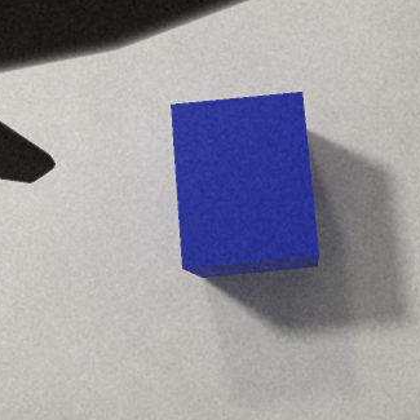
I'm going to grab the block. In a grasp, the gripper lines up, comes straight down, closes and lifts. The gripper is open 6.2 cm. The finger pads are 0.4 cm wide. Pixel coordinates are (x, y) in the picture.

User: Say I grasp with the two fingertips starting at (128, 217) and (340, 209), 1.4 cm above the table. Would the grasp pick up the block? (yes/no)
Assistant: yes
